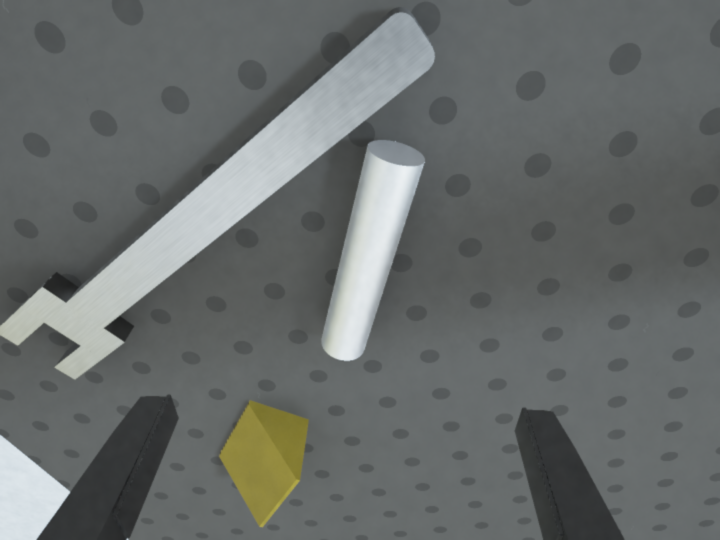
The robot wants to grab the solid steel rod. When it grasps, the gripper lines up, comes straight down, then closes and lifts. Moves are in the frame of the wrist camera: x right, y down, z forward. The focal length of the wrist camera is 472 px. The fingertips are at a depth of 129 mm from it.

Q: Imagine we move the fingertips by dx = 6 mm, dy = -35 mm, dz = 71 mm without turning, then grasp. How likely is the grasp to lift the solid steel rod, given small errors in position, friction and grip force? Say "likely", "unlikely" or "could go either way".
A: could go either way

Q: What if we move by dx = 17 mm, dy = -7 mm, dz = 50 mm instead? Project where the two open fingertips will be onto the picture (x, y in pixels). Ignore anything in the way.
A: (270, 351) and (517, 359)

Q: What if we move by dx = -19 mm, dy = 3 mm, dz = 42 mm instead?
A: (169, 381) and (427, 390)

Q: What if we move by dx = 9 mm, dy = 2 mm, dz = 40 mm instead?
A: (243, 379) and (506, 389)

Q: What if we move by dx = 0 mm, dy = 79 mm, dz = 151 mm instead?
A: (274, 464) and (432, 471)

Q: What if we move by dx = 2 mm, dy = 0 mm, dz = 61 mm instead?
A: (239, 362) and (472, 370)

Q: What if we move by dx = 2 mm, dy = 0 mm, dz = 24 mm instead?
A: (211, 385) and (501, 395)

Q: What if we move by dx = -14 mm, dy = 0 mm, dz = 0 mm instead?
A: (122, 406) and (464, 418)
